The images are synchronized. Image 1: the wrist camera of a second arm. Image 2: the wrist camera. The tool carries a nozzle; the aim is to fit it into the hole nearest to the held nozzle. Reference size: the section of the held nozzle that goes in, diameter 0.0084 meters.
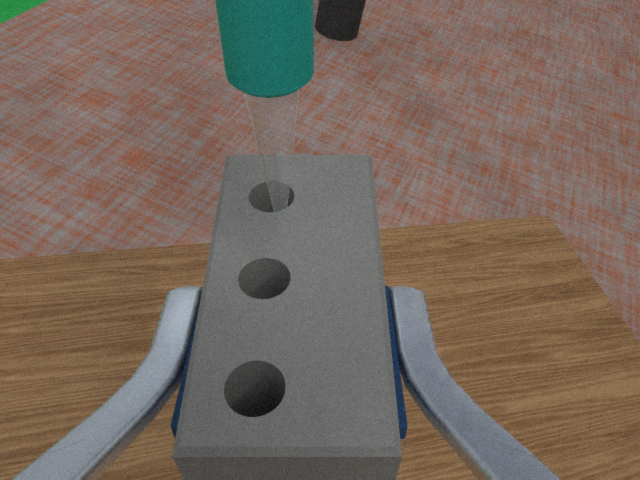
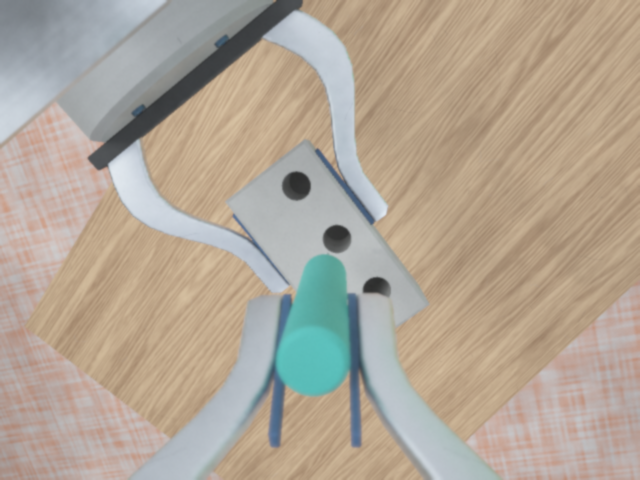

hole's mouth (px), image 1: (264, 277)
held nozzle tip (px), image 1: (281, 221)
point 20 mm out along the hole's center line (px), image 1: (255, 206)
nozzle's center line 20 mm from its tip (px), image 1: (274, 130)
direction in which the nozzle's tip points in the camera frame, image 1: [0.00, 0.67, 0.74]
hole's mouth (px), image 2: (337, 239)
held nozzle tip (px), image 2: (327, 255)
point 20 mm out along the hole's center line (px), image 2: (336, 249)
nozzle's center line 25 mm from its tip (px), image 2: (325, 271)
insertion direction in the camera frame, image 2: [0.04, -0.16, 0.99]
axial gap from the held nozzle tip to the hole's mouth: 15.8 mm
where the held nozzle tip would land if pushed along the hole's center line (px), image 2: (328, 246)
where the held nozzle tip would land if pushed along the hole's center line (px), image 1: (285, 276)
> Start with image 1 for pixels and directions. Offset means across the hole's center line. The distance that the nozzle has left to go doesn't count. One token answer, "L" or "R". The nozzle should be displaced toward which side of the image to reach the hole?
L
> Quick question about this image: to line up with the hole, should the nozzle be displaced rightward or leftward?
It should be displaced leftward.
